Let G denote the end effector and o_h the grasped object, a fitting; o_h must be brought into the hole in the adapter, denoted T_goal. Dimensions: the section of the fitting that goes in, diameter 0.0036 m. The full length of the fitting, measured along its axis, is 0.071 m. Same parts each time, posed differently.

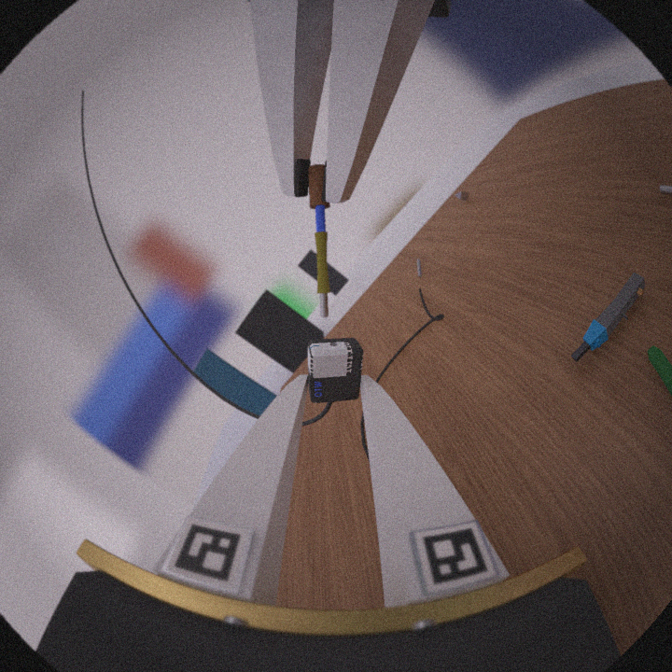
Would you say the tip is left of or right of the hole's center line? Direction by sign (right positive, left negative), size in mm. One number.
-4.7
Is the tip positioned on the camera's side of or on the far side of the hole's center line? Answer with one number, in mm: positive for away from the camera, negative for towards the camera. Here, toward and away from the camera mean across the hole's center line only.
-7.7
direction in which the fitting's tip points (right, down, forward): [0.04, 0.97, 0.25]

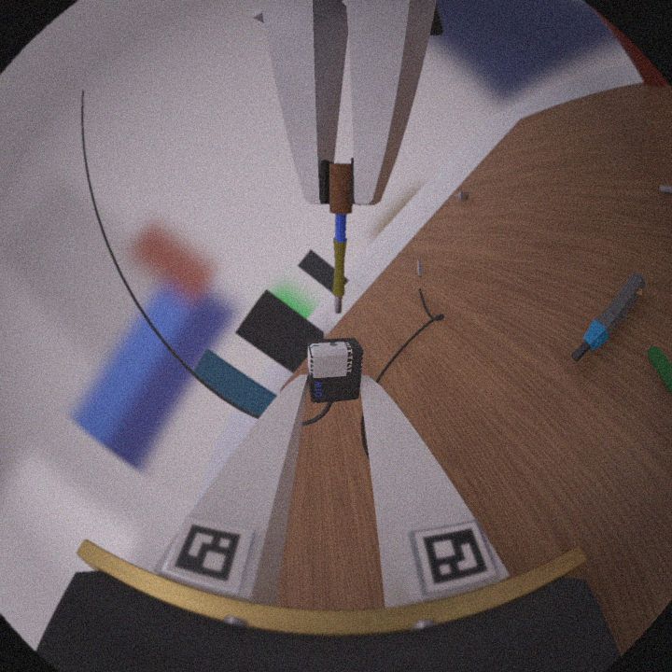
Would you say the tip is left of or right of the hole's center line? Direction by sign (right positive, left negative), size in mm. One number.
+1.6
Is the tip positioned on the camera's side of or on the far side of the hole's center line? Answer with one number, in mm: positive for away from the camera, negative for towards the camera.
+4.0
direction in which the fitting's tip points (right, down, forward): [-0.01, 0.73, 0.68]

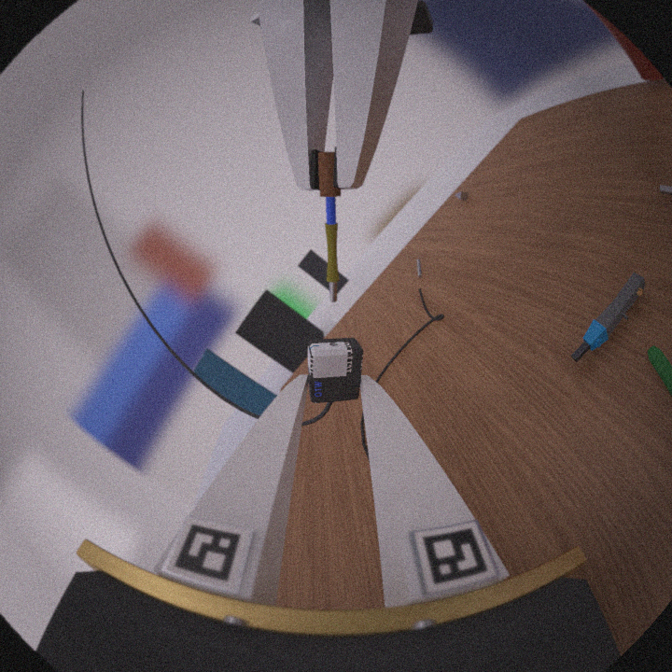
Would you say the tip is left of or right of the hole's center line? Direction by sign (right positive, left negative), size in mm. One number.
-0.8
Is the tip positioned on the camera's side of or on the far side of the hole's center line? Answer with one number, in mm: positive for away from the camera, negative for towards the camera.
+4.9
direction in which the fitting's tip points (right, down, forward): [0.03, 0.84, 0.55]

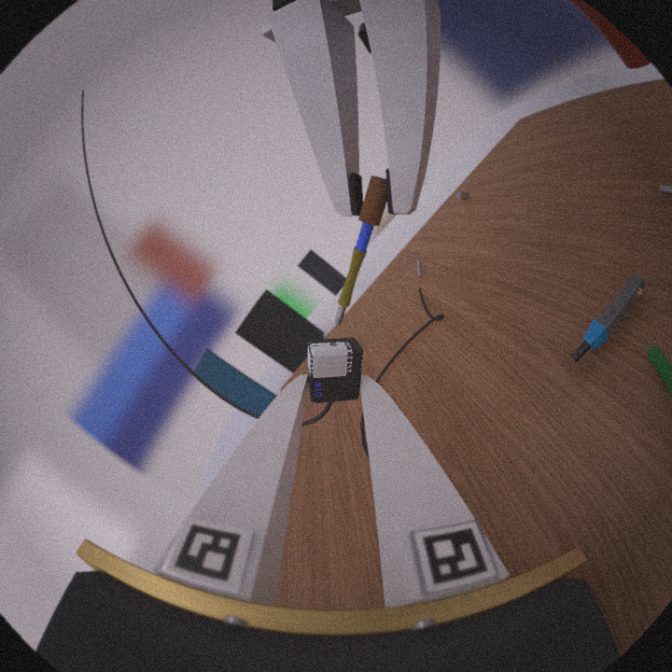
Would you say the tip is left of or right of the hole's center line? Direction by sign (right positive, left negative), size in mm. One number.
+1.6
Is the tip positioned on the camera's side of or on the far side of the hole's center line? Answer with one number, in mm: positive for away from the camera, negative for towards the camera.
-0.2
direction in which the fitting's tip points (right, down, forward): [-0.24, 0.80, 0.55]

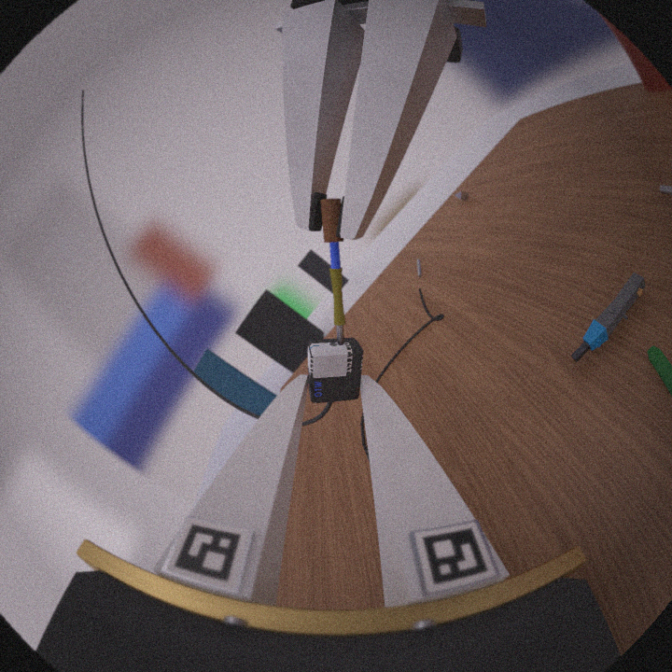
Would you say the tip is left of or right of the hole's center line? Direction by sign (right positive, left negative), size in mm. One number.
+3.8
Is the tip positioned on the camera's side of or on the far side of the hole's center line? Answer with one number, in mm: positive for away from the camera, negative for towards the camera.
-0.7
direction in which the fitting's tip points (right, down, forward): [0.07, 0.92, 0.39]

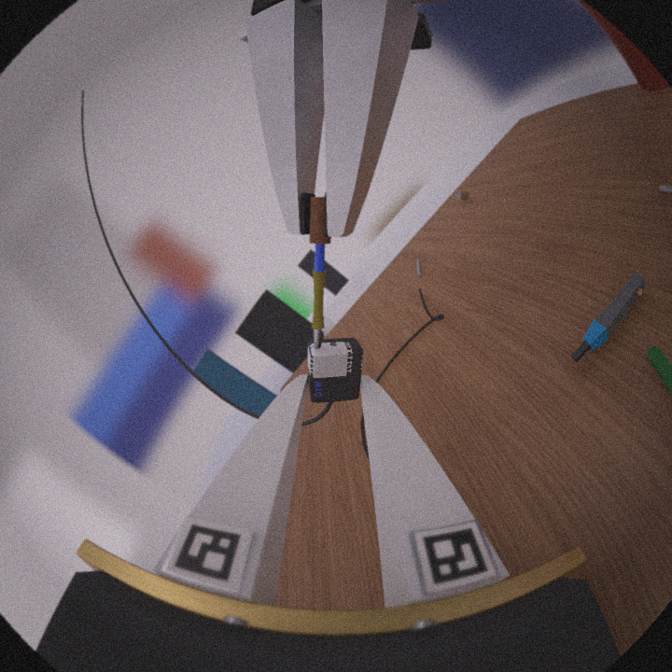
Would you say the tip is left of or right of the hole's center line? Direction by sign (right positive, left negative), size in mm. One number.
-8.1
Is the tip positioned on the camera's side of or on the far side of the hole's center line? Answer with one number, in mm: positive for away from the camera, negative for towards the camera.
-4.4
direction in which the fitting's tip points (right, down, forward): [-0.04, 0.89, 0.46]

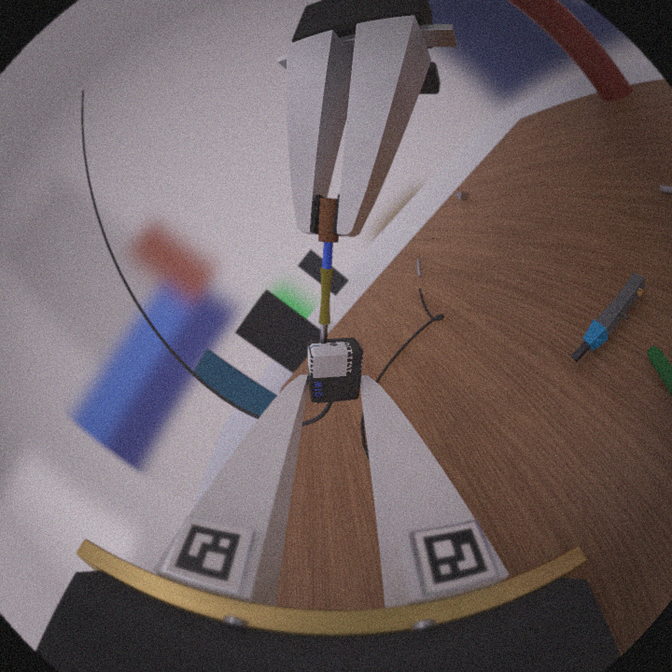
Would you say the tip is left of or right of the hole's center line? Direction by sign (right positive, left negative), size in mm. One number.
-5.2
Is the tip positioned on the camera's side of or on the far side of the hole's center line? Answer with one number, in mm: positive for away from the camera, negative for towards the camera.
+0.7
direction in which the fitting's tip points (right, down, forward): [-0.05, 0.90, 0.42]

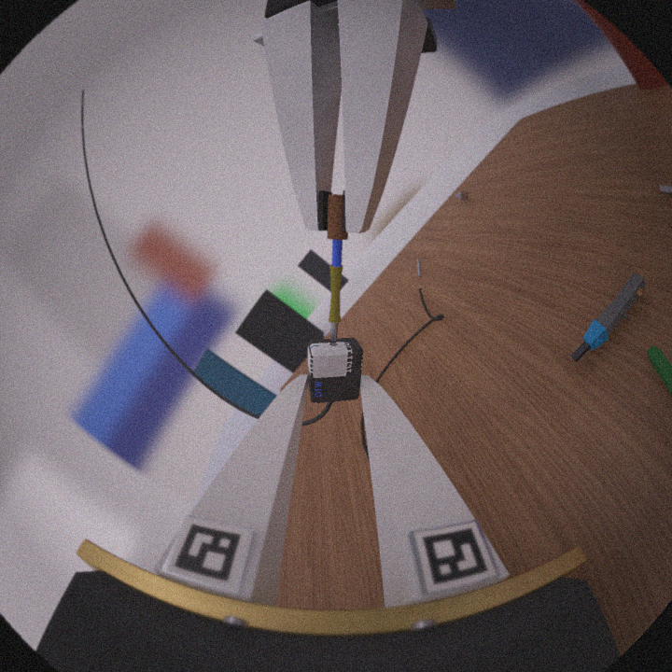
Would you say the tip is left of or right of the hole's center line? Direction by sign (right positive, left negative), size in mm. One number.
0.0
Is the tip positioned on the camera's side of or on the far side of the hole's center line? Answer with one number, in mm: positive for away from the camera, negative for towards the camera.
0.0
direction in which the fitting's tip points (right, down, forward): [-0.03, 0.89, 0.45]
